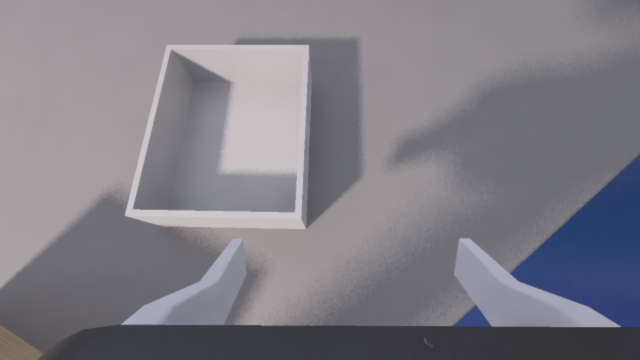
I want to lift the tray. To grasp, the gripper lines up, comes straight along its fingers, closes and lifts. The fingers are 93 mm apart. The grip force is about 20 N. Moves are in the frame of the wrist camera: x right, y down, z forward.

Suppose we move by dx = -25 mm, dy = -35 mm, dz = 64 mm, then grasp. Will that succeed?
Yes

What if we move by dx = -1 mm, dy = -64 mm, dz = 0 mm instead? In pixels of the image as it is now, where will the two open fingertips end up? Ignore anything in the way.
(241, 114) and (453, 111)

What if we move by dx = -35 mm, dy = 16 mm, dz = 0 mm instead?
(165, 293) and (375, 294)

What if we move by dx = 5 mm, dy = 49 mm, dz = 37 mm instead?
(270, 323) and (432, 324)
